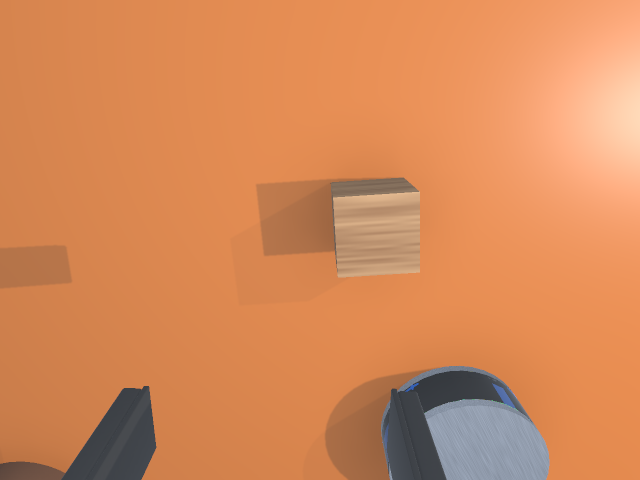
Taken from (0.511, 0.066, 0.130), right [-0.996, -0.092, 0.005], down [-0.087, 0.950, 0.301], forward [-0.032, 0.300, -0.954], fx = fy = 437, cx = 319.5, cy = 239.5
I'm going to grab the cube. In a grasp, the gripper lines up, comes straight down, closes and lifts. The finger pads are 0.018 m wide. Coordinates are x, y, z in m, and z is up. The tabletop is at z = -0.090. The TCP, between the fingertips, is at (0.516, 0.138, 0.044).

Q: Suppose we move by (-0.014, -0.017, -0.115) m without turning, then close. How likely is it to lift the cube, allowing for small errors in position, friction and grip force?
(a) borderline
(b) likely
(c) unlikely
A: c

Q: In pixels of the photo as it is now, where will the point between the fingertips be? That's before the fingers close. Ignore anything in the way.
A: (326, 226)
